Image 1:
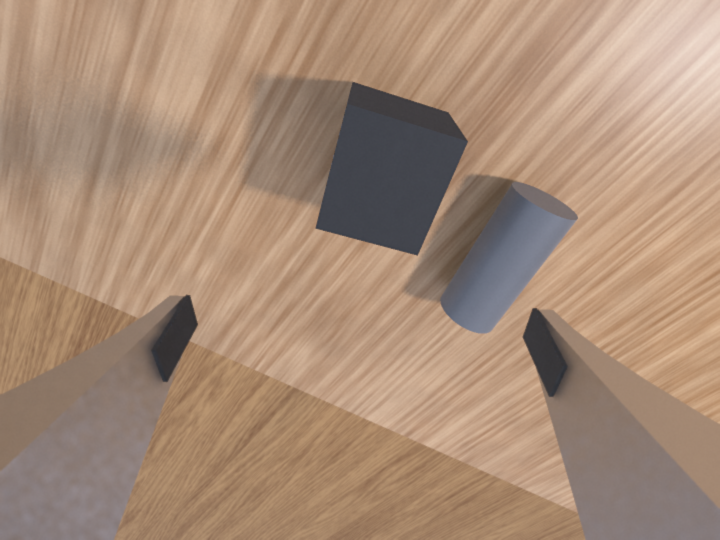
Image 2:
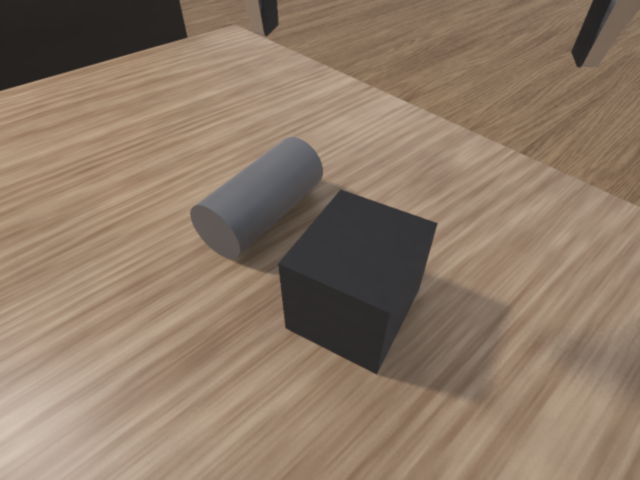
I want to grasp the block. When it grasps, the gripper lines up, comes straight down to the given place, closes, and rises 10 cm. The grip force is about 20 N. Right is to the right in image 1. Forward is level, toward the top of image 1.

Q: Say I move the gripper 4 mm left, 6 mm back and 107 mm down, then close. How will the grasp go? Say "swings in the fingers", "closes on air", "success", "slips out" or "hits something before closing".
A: success

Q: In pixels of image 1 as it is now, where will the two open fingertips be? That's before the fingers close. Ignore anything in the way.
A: (274, 171) and (441, 177)

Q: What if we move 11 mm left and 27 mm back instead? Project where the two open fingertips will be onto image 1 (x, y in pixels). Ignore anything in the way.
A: (176, 386) and (461, 397)

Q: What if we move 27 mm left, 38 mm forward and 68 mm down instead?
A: (162, 81) and (402, 90)

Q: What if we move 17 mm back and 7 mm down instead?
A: (218, 341) and (504, 352)

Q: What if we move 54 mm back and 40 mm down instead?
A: (264, 349) and (461, 356)

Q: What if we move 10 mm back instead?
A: (204, 341) and (517, 353)
